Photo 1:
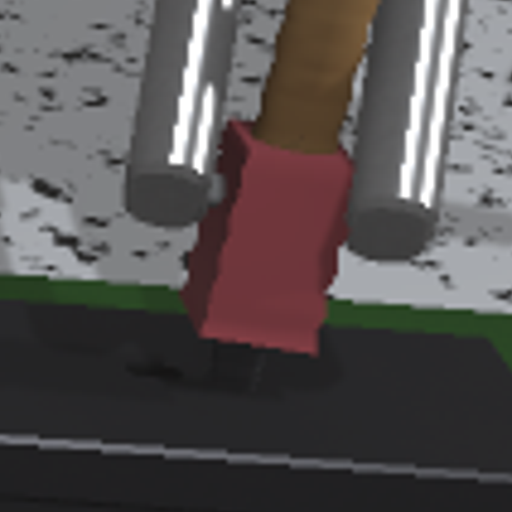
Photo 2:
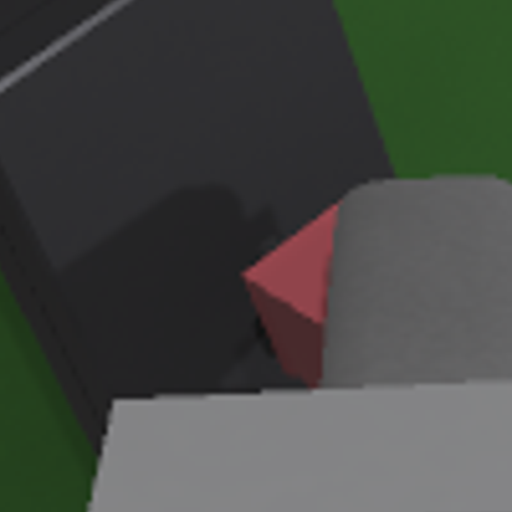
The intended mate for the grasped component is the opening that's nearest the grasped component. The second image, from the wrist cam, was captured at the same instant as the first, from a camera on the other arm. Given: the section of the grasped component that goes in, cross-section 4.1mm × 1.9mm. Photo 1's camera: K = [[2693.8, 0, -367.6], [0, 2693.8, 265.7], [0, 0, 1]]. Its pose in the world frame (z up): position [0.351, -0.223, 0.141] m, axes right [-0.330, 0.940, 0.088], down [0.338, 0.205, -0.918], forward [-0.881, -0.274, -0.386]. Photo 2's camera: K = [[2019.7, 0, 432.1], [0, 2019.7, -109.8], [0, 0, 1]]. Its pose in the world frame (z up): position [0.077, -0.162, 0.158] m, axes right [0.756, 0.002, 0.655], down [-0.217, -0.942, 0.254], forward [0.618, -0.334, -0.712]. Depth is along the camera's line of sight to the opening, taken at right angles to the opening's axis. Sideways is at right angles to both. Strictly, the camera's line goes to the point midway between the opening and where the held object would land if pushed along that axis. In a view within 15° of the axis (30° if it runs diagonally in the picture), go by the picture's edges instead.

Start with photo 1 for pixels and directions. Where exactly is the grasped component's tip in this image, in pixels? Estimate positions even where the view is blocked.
[229, 384]

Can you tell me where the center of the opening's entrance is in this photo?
[154, 371]

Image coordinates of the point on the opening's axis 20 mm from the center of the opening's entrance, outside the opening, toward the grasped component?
[197, 135]

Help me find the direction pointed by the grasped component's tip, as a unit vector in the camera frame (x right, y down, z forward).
[-0.16, 0.92, 0.35]

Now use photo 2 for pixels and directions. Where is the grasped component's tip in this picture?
[272, 261]

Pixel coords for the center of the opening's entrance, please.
[271, 331]

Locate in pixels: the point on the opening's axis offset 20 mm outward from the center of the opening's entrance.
[454, 456]

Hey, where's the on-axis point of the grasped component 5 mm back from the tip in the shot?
[311, 286]

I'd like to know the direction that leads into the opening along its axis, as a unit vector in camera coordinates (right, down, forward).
[-0.65, -0.25, 0.71]

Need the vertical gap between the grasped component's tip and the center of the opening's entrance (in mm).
0.3 mm

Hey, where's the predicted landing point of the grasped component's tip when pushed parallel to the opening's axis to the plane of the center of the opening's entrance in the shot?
[269, 259]

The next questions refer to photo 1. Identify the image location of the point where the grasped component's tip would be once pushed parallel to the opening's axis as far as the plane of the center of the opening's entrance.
[228, 387]

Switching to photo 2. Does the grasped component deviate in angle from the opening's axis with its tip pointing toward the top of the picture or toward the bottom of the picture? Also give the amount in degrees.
0°

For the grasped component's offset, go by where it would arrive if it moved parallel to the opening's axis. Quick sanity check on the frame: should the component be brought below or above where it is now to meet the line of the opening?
Below

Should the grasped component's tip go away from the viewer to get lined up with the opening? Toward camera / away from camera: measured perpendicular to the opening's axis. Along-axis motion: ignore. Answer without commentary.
yes

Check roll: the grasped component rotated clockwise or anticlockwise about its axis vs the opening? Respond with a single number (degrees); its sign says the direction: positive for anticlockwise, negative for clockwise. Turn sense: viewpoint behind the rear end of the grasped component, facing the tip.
-1

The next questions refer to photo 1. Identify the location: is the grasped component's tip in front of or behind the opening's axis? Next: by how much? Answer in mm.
in front, 0.4 mm

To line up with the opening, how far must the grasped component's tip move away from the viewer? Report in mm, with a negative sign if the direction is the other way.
0.4
